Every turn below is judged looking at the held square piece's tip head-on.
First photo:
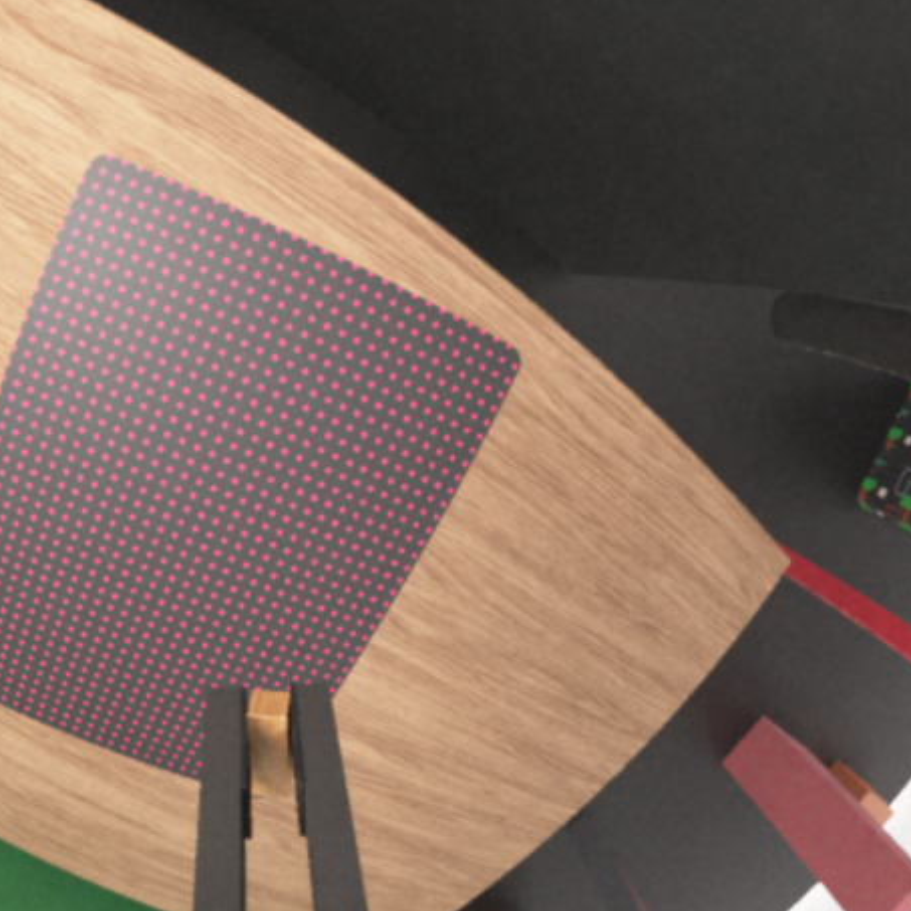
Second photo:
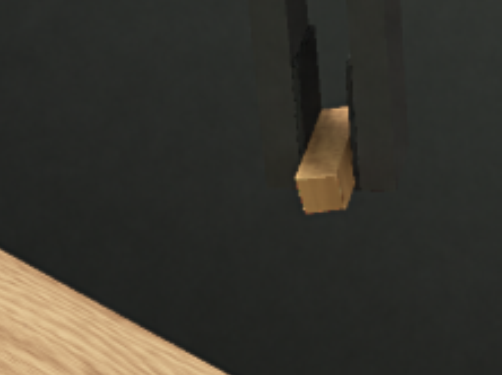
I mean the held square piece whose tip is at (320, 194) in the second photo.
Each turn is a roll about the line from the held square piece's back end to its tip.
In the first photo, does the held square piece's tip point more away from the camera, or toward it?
away
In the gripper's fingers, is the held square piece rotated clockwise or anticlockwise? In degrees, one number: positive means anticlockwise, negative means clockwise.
10
